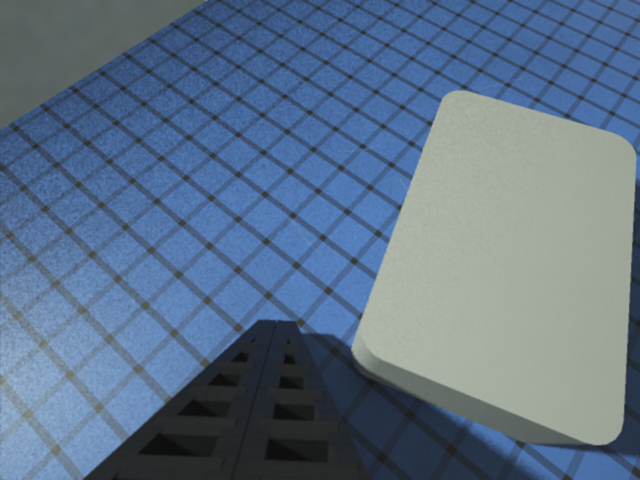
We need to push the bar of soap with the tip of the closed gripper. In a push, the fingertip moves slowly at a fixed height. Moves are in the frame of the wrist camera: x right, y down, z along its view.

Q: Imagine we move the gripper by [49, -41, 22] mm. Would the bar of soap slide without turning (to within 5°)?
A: No.
